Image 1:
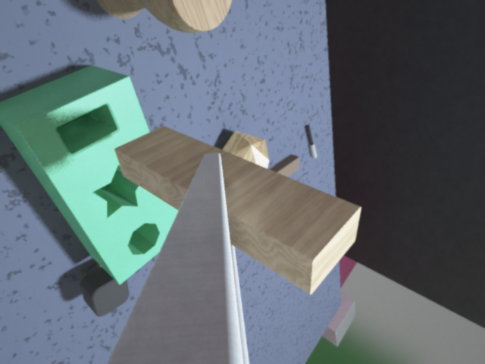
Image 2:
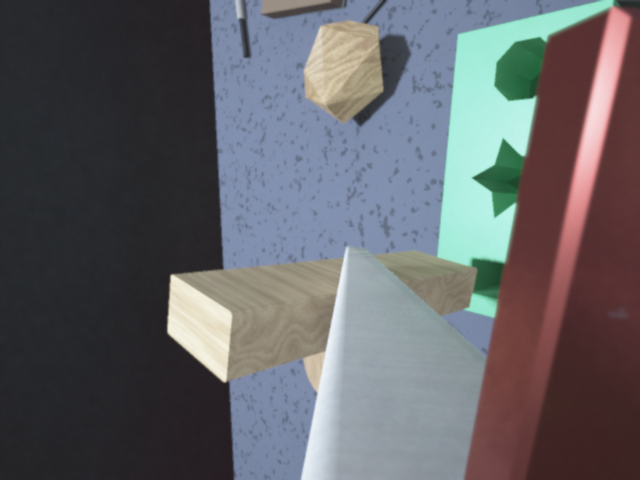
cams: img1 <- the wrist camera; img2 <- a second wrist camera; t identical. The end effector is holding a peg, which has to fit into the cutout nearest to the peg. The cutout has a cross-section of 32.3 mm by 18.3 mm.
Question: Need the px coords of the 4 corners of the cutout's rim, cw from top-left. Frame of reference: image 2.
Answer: (471, 258), (536, 269), (532, 307), (467, 292)

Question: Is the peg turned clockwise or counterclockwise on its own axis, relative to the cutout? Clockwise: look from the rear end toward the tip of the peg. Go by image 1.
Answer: Clockwise

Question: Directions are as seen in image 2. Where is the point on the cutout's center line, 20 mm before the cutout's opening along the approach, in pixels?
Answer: (480, 286)

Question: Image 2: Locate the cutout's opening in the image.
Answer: (500, 281)

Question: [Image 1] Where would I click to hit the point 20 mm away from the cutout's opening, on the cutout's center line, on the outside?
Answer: (107, 138)

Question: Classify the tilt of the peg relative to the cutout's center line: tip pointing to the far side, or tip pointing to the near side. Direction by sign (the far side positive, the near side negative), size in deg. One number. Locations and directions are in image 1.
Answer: 0.0

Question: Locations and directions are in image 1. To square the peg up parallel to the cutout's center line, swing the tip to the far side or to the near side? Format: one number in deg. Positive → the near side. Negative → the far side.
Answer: 0.0

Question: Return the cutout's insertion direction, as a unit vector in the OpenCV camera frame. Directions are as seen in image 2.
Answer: [0.73, -0.04, 0.69]

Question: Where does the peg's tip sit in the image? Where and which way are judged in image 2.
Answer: (440, 277)

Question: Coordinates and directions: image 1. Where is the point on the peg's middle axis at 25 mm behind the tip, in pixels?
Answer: (173, 165)

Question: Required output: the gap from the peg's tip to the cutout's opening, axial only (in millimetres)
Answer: 43

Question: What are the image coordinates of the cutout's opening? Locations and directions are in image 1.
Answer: (90, 129)

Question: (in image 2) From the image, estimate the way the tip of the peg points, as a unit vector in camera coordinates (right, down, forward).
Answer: [0.73, -0.04, 0.69]

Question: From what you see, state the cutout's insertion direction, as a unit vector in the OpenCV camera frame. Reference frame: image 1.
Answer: [-0.74, -0.35, 0.57]

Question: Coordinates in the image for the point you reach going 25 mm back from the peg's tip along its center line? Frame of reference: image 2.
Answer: (406, 284)

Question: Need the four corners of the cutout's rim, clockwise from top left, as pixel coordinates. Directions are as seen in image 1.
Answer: (56, 128), (107, 103), (119, 129), (71, 155)

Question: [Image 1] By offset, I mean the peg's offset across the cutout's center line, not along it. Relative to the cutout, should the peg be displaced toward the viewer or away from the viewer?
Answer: Toward the viewer

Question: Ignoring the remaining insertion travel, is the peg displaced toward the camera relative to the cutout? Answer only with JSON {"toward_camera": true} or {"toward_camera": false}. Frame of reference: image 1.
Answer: {"toward_camera": false}

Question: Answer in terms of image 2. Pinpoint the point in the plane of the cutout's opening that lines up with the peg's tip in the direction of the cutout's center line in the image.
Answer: (485, 269)

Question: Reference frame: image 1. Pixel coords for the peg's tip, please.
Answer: (144, 150)

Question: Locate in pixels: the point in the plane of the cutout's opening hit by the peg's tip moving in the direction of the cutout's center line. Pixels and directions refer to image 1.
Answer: (104, 130)
